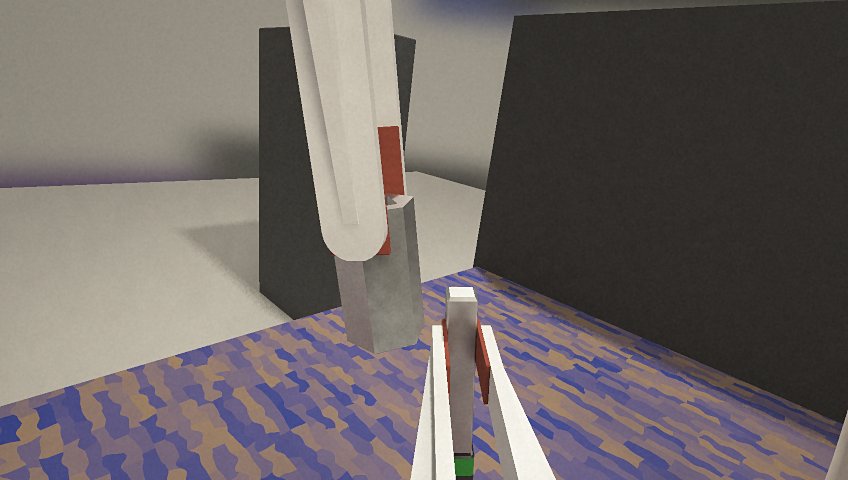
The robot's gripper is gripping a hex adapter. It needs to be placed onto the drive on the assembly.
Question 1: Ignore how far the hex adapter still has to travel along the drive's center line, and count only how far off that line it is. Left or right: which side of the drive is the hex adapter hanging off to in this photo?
left
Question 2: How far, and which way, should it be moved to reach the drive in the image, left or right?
20.8 mm right
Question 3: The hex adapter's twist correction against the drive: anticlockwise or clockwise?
The twist correction is clockwise.
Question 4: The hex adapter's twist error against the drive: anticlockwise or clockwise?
The twist error is anticlockwise.
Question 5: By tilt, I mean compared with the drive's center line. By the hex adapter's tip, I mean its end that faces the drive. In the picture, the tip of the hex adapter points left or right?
right
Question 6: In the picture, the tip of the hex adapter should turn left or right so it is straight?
left
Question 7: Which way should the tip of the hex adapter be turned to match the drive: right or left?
Left
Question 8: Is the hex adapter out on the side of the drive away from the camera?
No
